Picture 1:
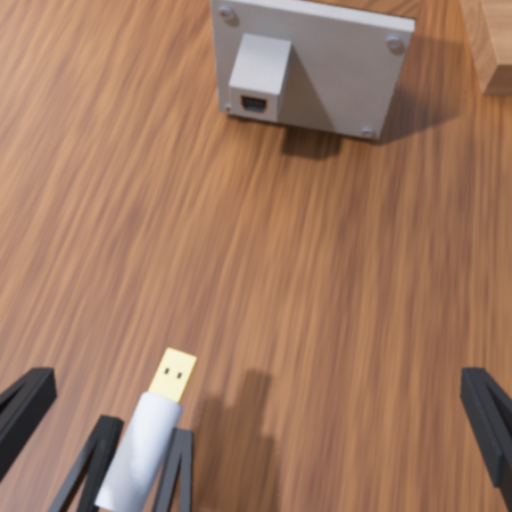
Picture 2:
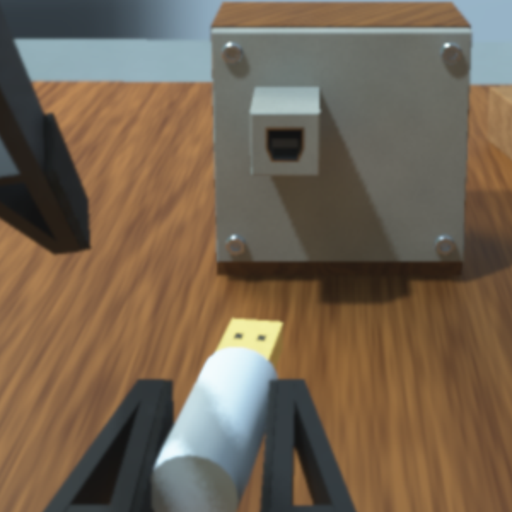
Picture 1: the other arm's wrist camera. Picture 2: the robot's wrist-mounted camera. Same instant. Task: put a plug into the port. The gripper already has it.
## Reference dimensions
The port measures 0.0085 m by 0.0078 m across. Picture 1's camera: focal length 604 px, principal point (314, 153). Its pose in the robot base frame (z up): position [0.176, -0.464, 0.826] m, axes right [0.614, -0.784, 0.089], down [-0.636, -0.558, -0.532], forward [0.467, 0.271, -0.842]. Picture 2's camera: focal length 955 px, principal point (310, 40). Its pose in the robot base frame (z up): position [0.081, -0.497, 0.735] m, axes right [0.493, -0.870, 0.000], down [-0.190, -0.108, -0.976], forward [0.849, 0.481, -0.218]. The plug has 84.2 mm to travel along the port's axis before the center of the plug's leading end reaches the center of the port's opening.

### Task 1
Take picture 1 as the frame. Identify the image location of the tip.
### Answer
(183, 356)
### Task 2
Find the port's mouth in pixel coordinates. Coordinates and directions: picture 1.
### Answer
(253, 104)
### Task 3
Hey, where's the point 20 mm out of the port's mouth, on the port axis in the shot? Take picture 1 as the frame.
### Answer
(241, 153)
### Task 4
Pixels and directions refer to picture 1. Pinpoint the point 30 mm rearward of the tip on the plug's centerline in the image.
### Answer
(132, 475)
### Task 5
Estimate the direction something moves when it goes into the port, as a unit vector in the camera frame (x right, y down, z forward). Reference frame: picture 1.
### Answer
[0.15, -0.83, 0.54]
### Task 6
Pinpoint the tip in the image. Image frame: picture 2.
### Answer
(257, 341)
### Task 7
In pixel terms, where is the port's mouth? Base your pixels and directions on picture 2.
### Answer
(284, 144)
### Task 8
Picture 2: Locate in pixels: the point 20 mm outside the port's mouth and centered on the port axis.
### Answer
(282, 173)
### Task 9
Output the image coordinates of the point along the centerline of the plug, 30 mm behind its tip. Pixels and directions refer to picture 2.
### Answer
(209, 455)
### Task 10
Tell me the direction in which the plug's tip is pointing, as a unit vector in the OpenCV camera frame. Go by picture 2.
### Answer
[0.15, -0.17, 0.97]
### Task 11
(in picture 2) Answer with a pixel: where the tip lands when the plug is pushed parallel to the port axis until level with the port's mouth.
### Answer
(276, 159)
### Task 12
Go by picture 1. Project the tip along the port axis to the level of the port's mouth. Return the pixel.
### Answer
(248, 110)
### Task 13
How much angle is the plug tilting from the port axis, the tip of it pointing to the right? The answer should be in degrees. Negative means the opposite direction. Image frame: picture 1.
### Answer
9
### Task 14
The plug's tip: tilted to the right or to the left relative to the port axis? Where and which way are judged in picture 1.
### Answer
Right
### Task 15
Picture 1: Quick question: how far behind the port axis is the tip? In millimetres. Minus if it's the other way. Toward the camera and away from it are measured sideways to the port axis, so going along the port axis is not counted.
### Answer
4.0
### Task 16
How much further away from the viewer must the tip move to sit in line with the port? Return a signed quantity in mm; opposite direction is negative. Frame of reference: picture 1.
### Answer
-4.0
